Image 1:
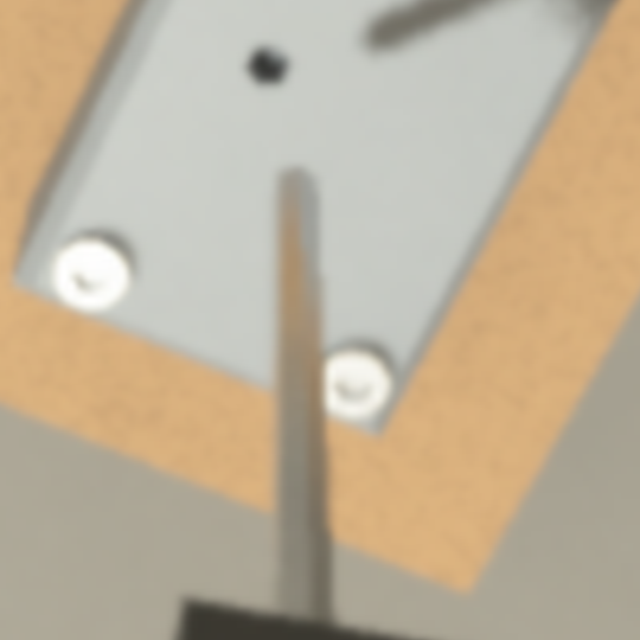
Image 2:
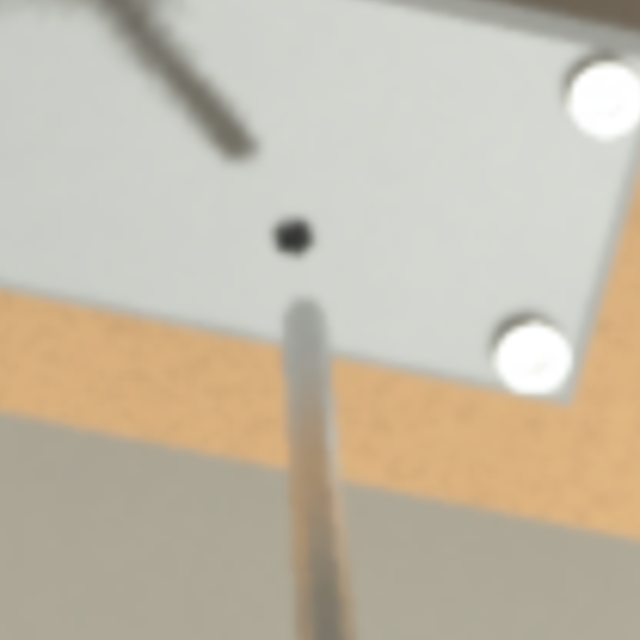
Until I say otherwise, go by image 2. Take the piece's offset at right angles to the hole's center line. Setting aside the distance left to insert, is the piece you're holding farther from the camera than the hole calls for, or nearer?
Nearer
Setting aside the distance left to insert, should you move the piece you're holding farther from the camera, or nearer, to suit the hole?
Farther
